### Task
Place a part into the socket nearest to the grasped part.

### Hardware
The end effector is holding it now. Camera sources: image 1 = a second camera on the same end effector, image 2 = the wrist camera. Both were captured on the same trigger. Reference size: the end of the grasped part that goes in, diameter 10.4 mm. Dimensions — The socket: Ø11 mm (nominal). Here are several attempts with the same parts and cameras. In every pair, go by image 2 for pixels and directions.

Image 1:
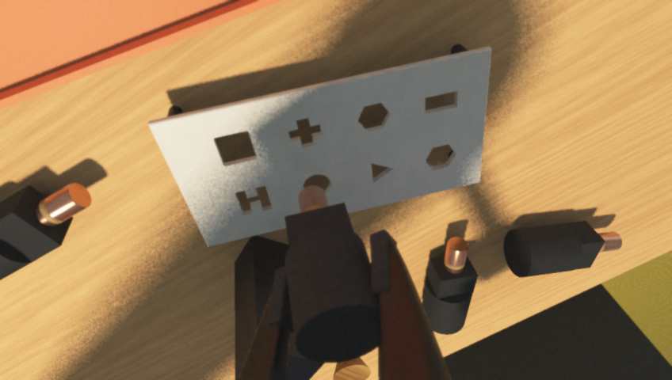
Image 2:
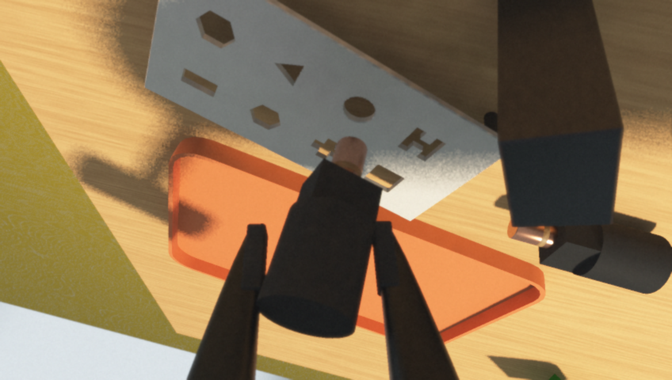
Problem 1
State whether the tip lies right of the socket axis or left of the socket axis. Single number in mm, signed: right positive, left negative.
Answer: 1.2
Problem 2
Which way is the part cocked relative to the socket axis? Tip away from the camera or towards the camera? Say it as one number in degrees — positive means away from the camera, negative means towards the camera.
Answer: 0
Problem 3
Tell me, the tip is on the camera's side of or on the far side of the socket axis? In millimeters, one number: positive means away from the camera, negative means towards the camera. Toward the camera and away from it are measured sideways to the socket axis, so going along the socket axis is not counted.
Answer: 5.7
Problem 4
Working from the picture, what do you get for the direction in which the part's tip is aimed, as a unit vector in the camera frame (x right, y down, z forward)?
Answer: [0.22, -0.78, 0.59]

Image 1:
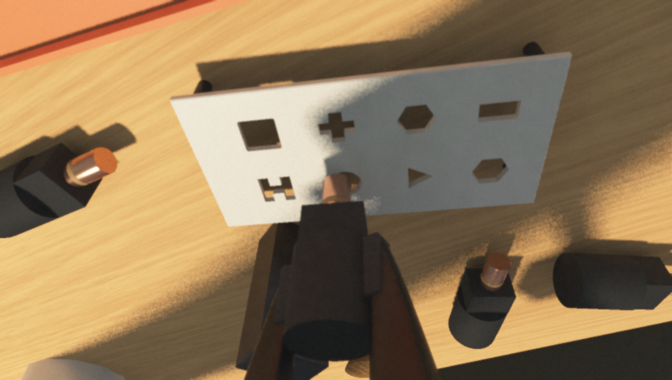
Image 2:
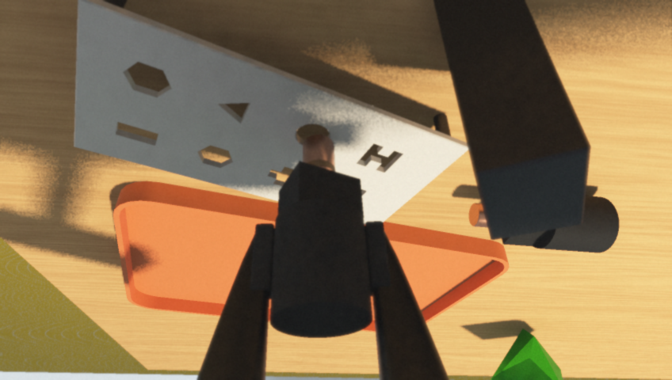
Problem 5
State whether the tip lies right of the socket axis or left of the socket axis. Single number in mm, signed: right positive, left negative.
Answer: 1.9
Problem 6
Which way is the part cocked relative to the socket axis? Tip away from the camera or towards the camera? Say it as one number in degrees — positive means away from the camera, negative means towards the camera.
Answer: 2
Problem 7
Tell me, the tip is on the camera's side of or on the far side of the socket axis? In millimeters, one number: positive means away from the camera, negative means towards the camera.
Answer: 2.7
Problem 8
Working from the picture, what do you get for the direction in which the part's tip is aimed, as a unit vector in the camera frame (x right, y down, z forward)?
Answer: [-0.04, -0.80, 0.59]

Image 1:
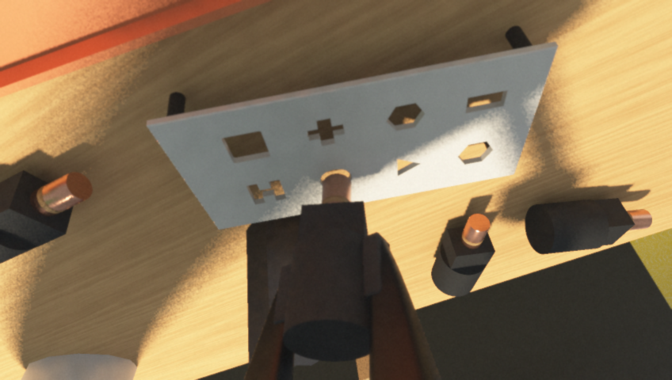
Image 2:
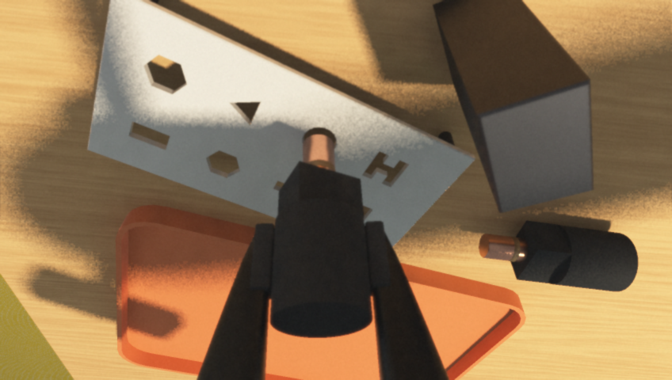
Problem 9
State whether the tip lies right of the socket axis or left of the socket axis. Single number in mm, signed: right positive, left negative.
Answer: -0.3
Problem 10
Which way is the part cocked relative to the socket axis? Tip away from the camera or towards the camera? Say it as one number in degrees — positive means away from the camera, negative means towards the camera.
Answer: -11
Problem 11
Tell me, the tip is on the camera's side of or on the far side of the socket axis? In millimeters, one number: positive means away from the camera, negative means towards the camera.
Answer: 0.1
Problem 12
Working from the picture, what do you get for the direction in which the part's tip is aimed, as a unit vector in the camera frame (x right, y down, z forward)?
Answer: [-0.04, -0.80, 0.59]
